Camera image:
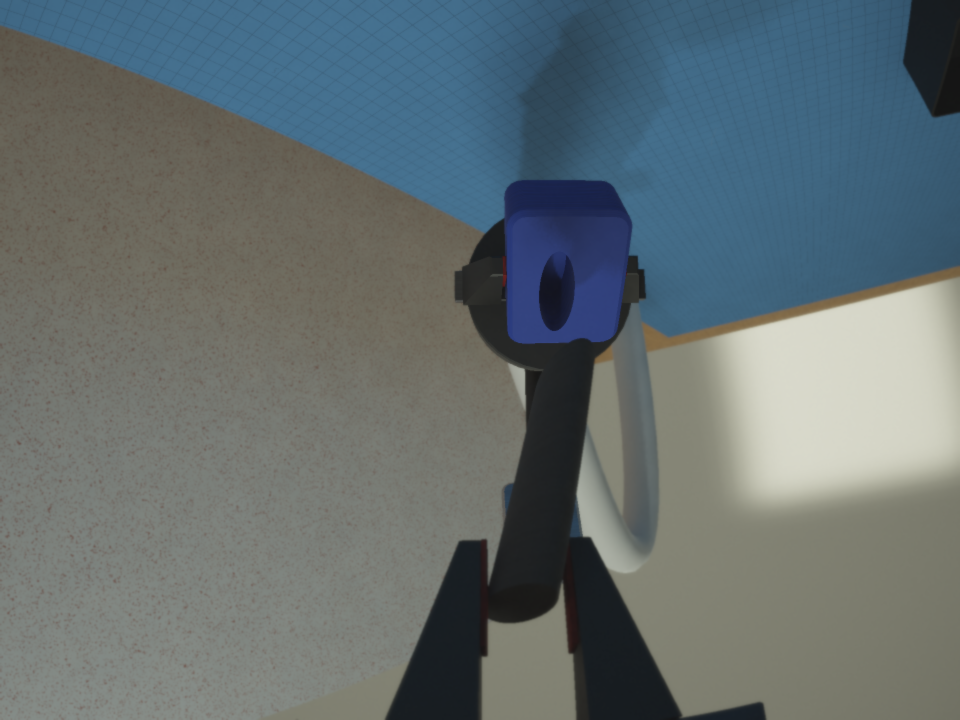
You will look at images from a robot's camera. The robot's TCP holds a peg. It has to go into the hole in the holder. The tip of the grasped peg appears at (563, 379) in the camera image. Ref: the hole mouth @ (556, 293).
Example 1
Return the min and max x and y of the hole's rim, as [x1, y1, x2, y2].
[539, 252, 574, 330]
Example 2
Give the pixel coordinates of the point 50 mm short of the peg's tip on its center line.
(532, 538)
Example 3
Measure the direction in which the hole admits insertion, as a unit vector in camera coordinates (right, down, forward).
[0.01, -0.67, 0.74]
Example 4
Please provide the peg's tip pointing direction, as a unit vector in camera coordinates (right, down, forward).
[0.24, -0.70, 0.67]
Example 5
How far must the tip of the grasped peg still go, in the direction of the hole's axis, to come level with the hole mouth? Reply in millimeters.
51.4 mm
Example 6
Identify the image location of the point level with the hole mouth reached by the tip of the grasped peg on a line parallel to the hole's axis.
(546, 280)
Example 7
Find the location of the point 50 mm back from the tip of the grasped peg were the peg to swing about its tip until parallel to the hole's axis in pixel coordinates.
(584, 534)
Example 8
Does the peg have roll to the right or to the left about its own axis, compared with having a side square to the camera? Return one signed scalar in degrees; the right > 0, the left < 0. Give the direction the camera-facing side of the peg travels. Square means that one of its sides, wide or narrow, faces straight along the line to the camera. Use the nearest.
14
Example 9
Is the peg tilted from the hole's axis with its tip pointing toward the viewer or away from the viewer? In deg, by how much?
Toward, 1°
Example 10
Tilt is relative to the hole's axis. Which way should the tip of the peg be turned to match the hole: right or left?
Left
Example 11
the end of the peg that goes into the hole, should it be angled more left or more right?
left
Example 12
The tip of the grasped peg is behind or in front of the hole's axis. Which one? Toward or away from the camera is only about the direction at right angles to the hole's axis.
In front
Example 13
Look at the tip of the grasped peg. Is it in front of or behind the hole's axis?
In front
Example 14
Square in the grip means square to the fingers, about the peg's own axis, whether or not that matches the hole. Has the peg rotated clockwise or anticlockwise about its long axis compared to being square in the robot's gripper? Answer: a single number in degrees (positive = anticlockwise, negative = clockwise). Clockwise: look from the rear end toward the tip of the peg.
-16
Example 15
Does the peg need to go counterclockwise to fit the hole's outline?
Yes
